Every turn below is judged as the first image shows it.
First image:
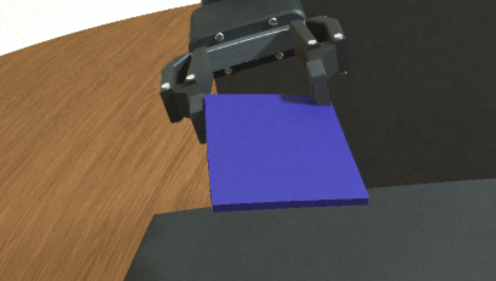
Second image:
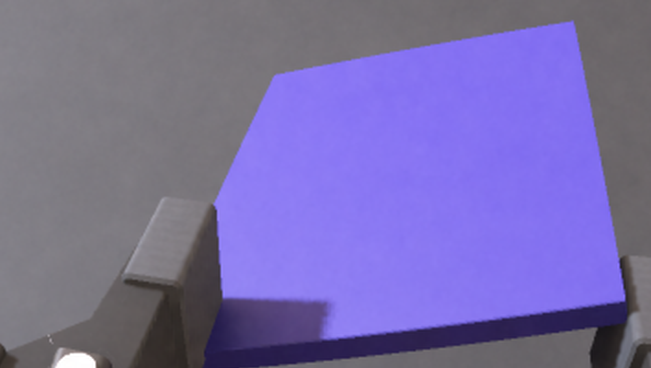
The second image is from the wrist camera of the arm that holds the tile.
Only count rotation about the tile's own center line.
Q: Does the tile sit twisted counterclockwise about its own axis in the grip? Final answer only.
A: No

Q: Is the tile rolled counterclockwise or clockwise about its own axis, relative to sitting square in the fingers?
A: Clockwise
